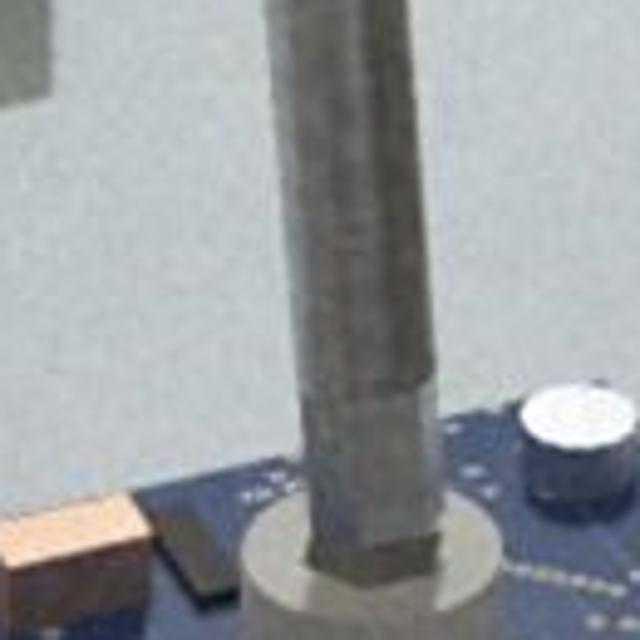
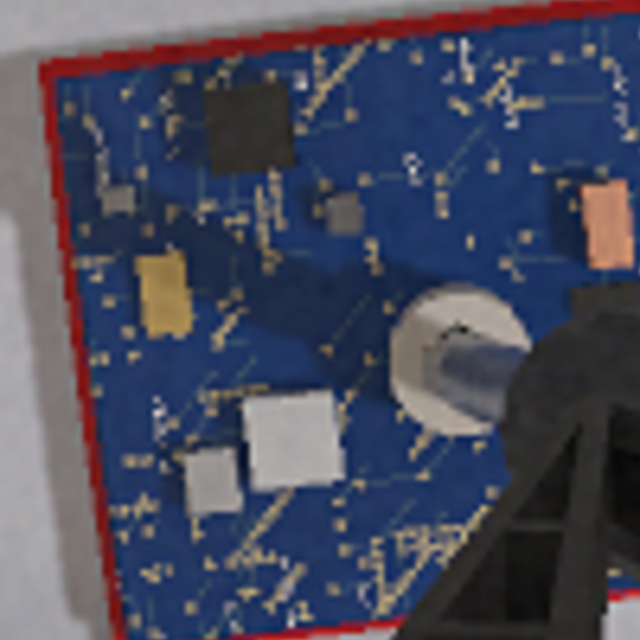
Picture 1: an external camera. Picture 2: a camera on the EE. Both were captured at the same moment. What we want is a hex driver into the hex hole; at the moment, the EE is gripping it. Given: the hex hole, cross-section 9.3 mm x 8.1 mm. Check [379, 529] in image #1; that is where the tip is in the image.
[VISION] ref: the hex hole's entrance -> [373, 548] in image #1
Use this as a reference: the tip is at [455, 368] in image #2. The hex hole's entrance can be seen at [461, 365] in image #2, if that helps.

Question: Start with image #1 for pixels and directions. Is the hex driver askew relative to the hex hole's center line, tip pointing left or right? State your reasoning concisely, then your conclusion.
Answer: Tip at [379, 529]
30 mm back along its center line: [341, 59]
If it were straight, that would be at [387, 94]
The difference has a component of 46.6 px left
At about 17.17 px/mm, that's 46.6 / 17.17 = 2.7 mm
Its tail end leans asin(2.7 / 30) = 5° that way, so its tip points right
So: right

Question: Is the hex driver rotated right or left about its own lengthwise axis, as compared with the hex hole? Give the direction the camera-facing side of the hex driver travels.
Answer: left

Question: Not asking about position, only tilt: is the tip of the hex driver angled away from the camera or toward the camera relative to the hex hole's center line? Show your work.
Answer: If it were straight, the hex driver would be seen about 57° from end-on
It's seen about 68° from end-on
Its tail end leans 68 - 57 = 11° away from the camera, so its tip points toward the camera
So: toward
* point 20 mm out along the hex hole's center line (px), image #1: [377, 264]
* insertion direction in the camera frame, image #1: [-0.08, 0.91, 0.40]
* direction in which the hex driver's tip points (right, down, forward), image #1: [0.04, 0.97, 0.24]
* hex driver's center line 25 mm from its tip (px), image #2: [514, 390]
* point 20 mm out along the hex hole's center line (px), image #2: [467, 388]
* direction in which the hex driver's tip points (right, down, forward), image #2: [-0.33, -0.07, 0.94]
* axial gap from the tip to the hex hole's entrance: 1.8 mm
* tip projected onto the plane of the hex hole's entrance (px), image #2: [454, 366]
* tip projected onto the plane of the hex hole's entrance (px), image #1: [378, 554]

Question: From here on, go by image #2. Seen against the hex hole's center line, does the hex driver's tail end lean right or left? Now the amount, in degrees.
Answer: right, 12°

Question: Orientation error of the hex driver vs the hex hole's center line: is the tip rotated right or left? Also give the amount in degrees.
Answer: left, 12°

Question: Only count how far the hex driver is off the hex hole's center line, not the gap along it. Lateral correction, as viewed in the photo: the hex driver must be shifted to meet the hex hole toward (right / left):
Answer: Right
